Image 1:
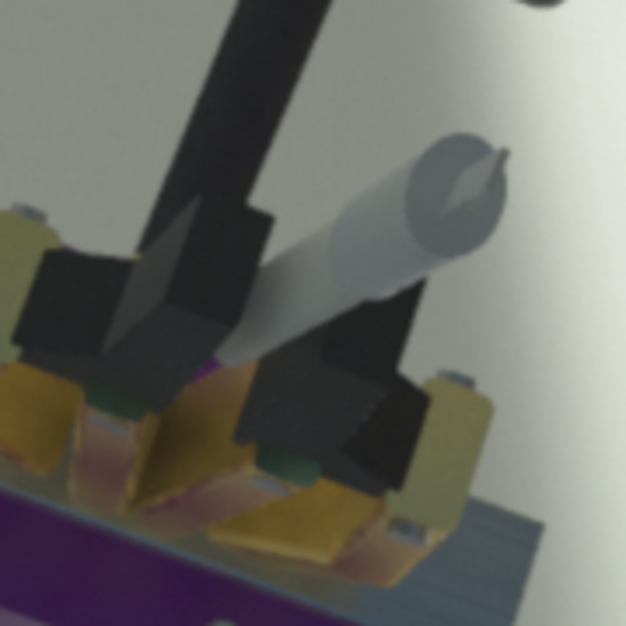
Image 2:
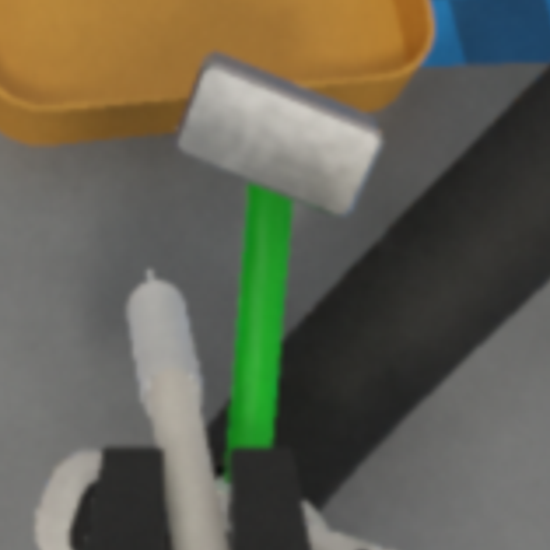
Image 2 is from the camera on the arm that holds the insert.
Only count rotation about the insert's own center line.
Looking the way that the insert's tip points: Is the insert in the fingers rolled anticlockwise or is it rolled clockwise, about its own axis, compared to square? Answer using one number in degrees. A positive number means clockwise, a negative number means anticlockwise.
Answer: -7
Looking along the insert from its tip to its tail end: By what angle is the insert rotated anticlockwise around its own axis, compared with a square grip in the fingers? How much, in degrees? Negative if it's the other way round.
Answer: -7
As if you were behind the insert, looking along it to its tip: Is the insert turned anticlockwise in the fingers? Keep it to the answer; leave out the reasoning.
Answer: yes
